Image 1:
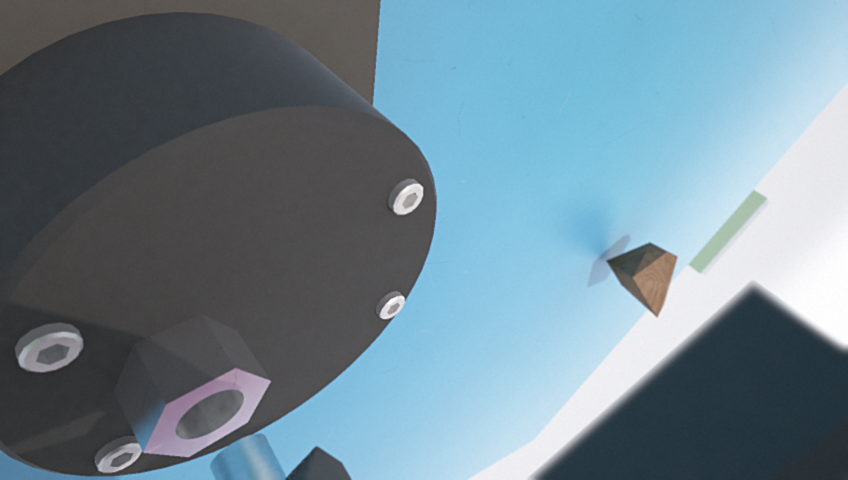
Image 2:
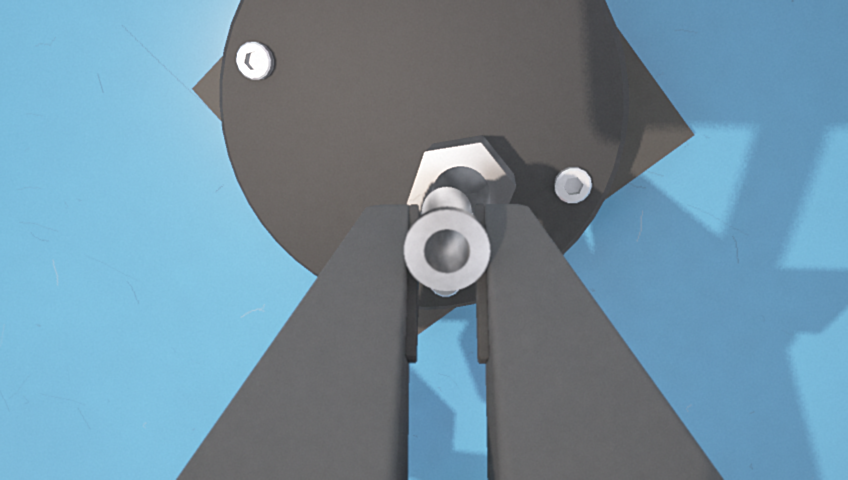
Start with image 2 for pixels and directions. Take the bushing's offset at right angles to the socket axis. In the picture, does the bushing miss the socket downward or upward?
It misses downward in the picture.
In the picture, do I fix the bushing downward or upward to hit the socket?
Fix it upward in the picture.
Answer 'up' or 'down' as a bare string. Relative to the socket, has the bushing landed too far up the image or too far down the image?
down
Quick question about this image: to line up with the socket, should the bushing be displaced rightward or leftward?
It should be displaced rightward.
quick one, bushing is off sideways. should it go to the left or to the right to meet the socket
to the right
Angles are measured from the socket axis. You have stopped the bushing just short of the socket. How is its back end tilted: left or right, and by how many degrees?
Right, 5°
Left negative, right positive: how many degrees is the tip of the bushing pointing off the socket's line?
-5°
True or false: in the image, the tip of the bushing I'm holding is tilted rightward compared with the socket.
False
